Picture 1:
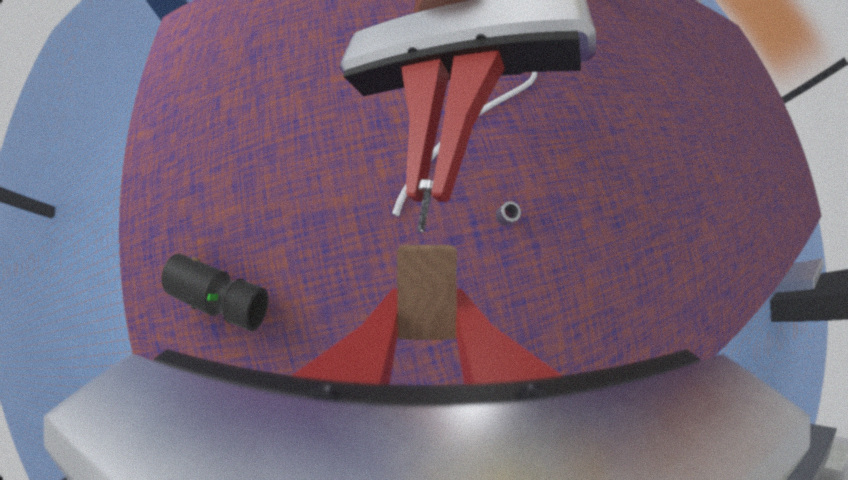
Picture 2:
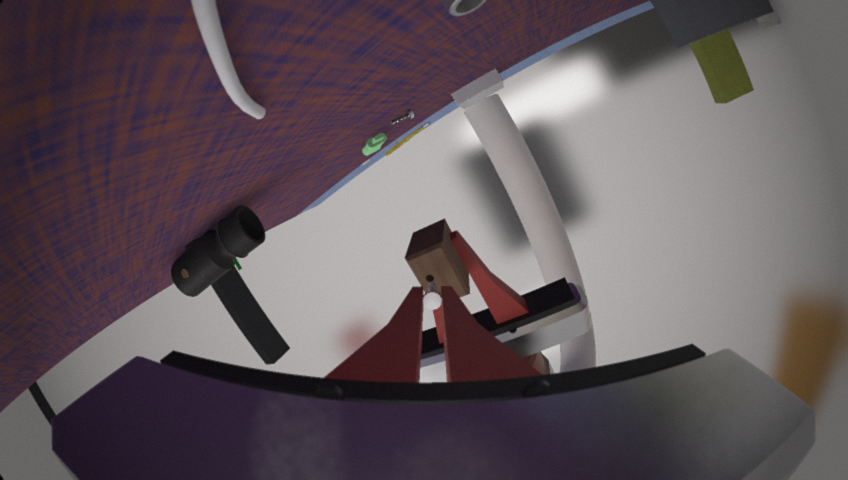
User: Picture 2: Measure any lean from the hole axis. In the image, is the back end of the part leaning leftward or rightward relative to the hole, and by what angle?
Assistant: Rightward, 3°
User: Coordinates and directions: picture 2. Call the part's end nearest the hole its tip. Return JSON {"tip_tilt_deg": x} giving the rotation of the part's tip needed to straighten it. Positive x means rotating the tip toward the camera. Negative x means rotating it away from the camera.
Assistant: {"tip_tilt_deg": 14}
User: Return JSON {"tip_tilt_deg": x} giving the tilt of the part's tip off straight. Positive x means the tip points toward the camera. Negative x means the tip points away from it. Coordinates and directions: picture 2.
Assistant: {"tip_tilt_deg": -14}
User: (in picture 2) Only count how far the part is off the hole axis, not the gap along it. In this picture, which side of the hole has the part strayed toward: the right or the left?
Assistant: It has strayed toward the right.
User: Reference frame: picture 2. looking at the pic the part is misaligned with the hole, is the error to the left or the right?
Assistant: to the right
